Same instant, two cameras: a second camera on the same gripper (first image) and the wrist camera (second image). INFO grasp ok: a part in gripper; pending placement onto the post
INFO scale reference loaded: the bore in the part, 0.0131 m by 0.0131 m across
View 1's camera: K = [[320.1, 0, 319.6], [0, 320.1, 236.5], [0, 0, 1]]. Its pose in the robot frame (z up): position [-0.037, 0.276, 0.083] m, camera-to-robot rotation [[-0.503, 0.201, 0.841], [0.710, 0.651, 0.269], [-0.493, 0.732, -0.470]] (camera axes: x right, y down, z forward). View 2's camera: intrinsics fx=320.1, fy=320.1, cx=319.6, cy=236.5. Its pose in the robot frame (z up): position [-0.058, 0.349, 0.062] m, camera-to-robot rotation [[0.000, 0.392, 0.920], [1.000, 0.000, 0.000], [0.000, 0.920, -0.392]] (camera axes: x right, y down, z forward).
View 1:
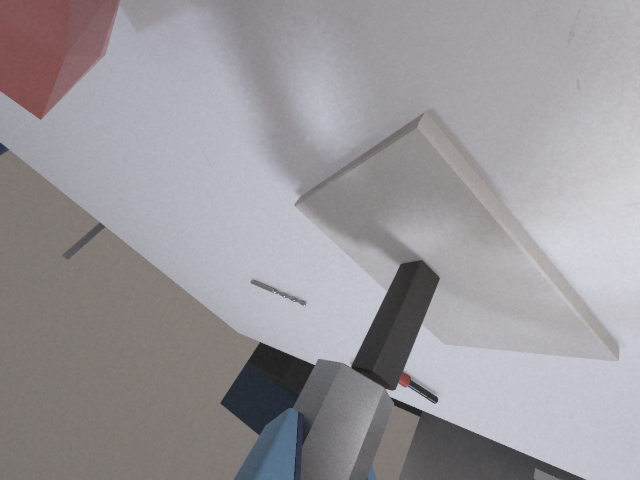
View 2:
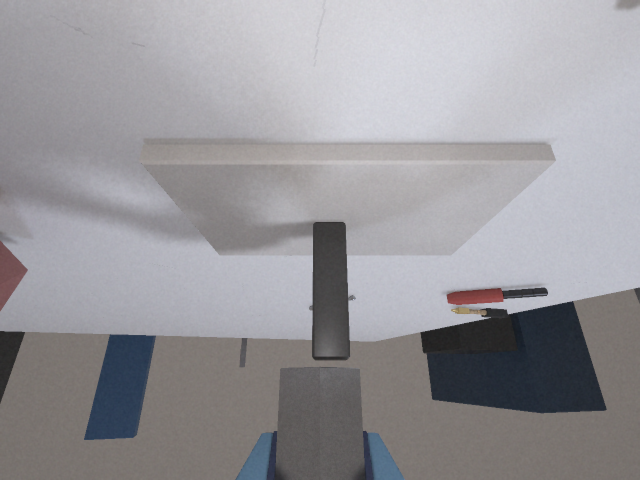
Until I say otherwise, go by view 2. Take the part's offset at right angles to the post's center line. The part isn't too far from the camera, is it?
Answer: Yes, it is.

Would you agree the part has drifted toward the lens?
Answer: No

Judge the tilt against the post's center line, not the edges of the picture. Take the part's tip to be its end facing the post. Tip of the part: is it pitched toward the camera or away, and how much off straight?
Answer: Away, 1.8°

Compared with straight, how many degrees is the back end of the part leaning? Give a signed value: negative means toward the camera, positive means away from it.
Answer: -1.8°

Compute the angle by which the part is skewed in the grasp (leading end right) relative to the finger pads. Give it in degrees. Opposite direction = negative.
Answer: 0.0
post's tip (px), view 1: [371, 379]
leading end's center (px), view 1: [355, 380]
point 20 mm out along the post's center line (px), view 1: [346, 437]
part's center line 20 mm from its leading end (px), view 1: [329, 438]
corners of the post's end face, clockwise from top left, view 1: [352, 369], [371, 374], [392, 390], [372, 385]
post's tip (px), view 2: [330, 359]
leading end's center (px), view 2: [320, 369]
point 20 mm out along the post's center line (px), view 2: [331, 426]
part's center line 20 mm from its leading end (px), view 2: [320, 435]
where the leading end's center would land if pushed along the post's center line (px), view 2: [320, 360]
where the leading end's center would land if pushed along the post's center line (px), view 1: [359, 372]

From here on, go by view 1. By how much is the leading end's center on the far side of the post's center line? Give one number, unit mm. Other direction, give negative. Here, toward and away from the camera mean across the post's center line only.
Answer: 0.4

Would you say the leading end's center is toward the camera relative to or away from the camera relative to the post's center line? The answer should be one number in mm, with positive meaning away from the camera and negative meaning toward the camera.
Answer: 0.4
